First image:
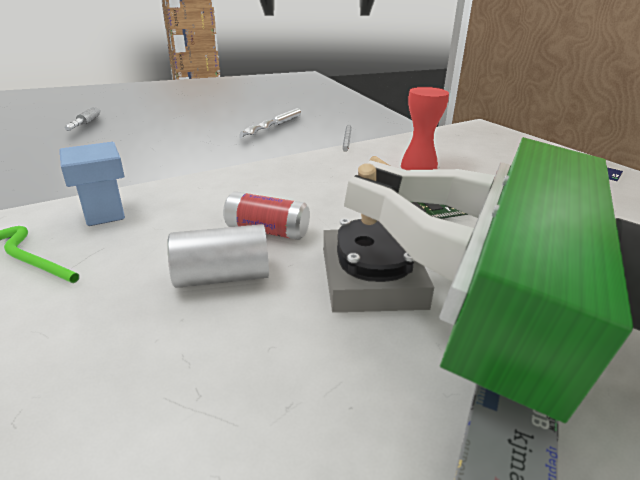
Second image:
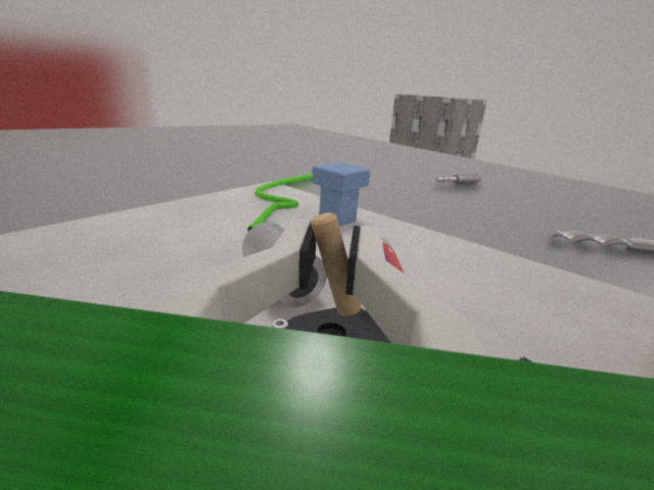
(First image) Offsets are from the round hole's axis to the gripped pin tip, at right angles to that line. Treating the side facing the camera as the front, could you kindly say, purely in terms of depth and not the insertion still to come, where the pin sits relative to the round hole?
Behind it
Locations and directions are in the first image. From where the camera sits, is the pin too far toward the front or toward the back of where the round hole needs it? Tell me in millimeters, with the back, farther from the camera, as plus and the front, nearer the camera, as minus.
+5.6 mm
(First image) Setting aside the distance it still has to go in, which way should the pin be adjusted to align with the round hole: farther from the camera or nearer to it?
Nearer
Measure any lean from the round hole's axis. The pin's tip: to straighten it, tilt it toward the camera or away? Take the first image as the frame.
Toward, by 18.0°.
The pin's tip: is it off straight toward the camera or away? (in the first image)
Away, by 18.0°.
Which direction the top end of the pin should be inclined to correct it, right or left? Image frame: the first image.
It should be inclined to the right.
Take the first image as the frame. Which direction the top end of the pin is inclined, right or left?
It is inclined to the left.
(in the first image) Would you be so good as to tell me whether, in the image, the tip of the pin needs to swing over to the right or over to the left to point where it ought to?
It needs to swing 5.5° over to the left.
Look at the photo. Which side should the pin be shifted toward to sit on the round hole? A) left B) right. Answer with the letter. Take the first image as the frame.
A
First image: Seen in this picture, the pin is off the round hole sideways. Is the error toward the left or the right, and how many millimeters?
Toward the right, 1.8 mm
